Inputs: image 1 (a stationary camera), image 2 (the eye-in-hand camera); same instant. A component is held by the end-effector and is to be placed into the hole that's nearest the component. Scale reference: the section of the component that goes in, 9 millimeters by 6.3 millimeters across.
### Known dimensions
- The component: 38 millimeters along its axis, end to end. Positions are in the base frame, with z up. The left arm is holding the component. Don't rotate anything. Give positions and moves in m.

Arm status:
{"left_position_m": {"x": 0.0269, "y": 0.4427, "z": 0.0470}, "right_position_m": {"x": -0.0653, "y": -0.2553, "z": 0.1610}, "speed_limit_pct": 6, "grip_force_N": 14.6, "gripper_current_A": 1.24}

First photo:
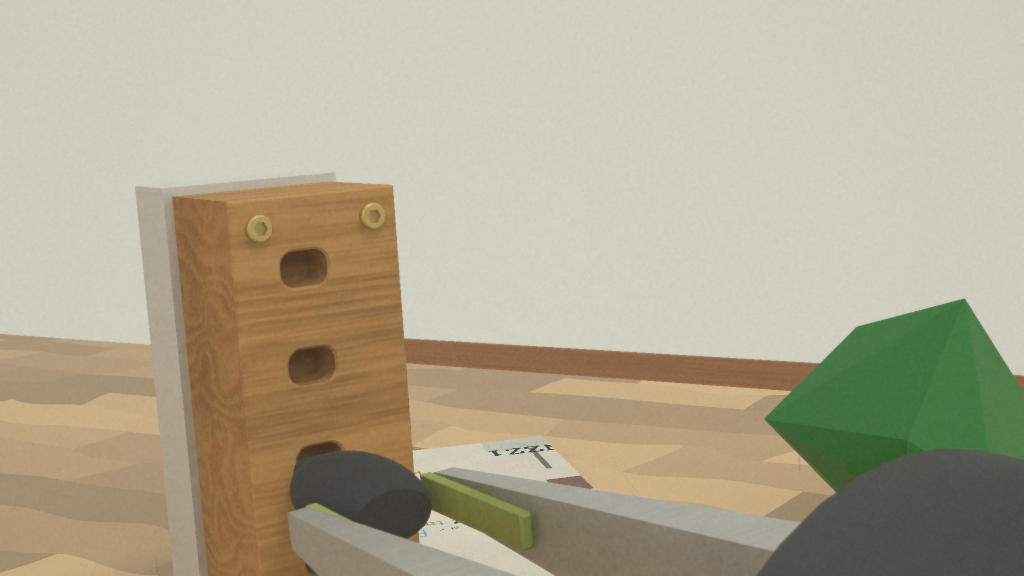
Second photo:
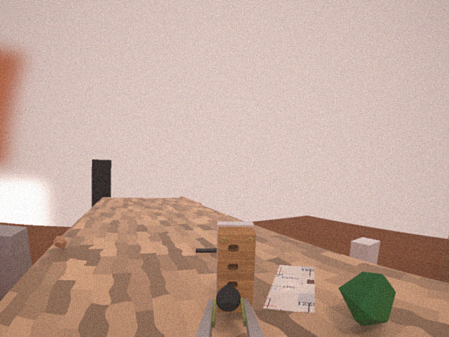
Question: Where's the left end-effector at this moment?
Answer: {"x": 0.0269, "y": 0.4427, "z": 0.0470}
